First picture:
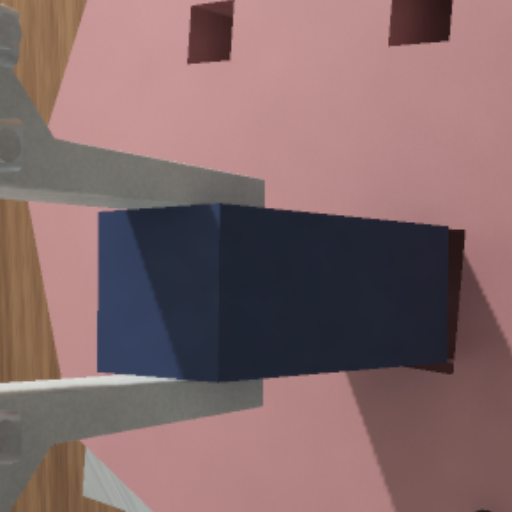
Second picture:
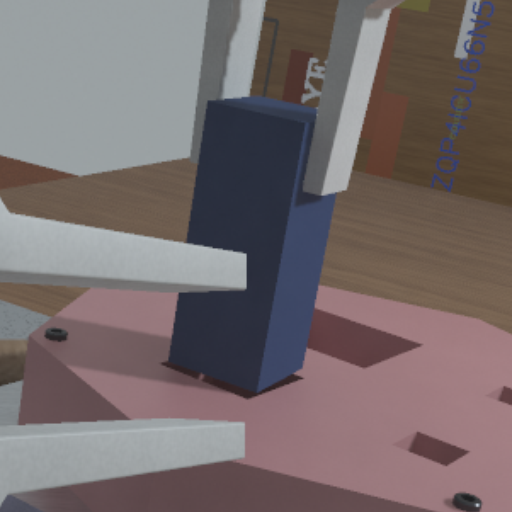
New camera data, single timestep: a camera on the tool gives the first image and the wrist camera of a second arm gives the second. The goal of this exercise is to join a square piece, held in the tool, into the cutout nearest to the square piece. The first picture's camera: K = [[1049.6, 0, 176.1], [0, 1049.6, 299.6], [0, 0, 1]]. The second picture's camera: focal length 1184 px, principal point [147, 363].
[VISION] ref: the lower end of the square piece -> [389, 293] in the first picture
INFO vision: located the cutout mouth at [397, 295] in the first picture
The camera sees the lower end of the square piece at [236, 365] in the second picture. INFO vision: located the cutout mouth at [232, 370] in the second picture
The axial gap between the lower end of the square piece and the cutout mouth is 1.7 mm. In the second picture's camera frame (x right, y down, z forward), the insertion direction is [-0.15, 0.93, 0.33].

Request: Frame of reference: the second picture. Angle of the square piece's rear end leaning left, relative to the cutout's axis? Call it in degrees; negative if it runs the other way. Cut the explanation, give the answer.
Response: 0.7
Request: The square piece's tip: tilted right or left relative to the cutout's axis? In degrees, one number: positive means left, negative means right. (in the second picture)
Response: -0.7
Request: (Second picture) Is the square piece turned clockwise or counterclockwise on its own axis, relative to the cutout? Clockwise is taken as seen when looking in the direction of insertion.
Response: Counterclockwise
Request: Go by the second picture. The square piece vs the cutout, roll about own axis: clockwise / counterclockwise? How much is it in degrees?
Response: Counterclockwise, 4.8°
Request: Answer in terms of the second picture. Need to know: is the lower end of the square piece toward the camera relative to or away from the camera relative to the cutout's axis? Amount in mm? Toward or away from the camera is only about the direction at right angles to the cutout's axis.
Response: Away, 0.7 mm
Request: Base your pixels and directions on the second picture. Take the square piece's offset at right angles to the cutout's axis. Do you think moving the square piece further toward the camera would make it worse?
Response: No
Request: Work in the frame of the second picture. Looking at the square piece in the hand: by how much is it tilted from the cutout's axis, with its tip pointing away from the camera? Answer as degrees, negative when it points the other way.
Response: 1.3
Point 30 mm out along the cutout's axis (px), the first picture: [312, 295]
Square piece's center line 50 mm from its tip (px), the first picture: [240, 293]
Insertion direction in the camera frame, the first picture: [0.71, 0.00, 0.71]
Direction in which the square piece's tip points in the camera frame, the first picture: [0.69, 0.00, 0.73]
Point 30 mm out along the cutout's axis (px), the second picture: [251, 269]
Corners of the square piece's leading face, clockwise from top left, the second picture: [168, 361], [217, 339], [302, 368], [256, 392]
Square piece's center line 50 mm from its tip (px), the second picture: [266, 191]
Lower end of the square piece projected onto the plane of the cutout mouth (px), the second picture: [235, 370]
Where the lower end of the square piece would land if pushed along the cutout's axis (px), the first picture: [393, 294]
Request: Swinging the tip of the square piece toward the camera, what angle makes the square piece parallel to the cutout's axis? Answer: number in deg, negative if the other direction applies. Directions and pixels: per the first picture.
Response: 1.5
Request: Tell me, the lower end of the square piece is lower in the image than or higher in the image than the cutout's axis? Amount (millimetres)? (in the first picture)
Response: Higher, 0.4 mm
